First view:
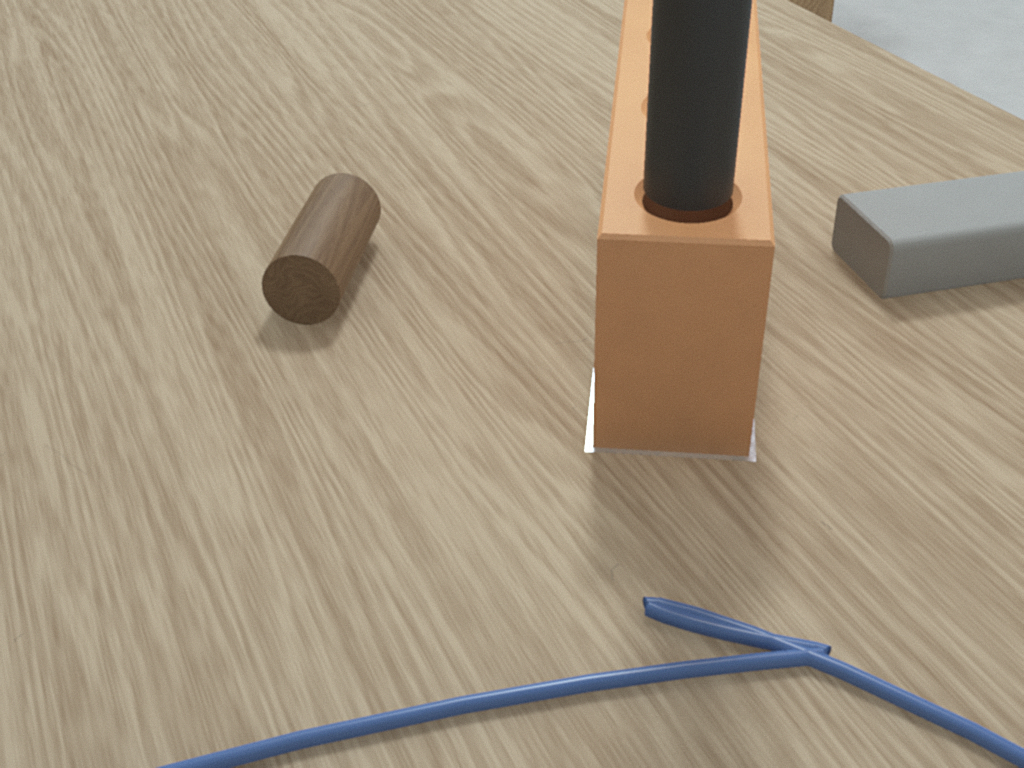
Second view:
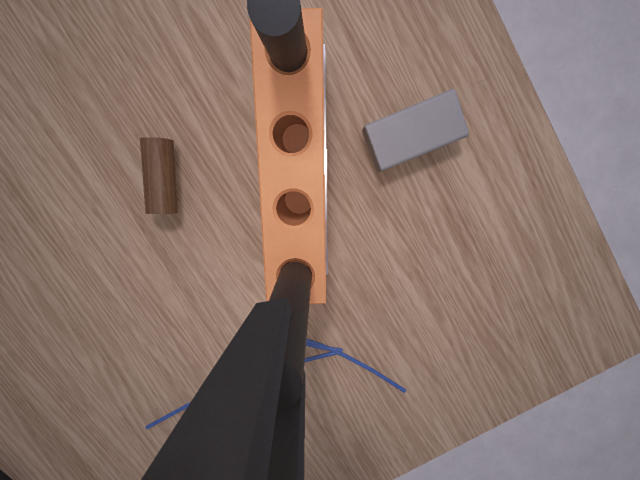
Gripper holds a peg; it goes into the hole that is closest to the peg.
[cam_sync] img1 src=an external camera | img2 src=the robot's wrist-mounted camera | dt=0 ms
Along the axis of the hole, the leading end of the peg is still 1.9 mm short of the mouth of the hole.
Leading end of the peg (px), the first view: [688, 187]
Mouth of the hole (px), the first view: [688, 194]
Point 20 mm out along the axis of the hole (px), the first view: [693, 117]
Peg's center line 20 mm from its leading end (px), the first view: [694, 109]
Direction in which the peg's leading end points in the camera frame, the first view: [0.02, 0.78, 0.63]
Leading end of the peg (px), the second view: [295, 277]
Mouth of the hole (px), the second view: [295, 277]
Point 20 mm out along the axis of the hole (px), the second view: [292, 288]
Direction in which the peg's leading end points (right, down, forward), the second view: [0.00, -0.24, 0.97]
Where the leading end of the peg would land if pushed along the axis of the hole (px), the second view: [295, 276]
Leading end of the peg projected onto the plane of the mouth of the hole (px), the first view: [687, 194]
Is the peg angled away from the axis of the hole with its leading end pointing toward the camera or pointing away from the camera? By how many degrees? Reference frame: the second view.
0°
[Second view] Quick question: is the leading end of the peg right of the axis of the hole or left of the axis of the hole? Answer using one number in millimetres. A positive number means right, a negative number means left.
-0.1
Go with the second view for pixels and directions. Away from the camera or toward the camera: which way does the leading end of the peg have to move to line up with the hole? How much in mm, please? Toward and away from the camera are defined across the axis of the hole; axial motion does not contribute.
0.1 mm away
